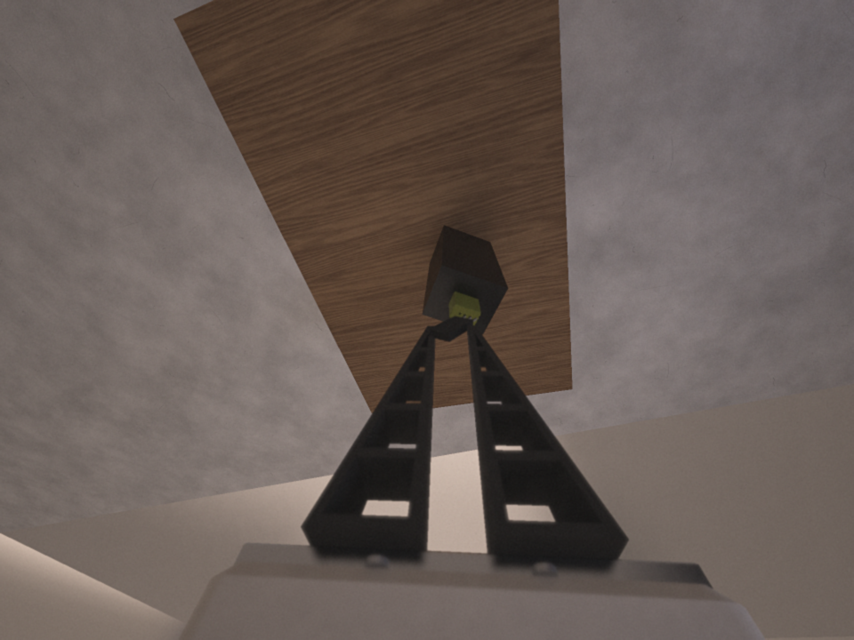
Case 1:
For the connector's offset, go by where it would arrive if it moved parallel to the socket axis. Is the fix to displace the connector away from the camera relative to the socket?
Yes

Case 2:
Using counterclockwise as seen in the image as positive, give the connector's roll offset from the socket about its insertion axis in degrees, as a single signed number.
22

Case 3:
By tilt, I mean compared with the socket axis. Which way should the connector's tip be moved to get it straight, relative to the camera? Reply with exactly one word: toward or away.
toward

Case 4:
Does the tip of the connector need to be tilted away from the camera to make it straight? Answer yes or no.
no

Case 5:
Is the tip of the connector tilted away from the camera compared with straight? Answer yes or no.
yes

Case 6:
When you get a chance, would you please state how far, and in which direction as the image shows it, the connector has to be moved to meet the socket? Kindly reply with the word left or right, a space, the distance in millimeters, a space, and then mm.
left 3.2 mm

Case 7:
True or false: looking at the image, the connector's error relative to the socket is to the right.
True

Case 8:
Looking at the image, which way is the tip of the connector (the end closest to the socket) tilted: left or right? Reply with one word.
right
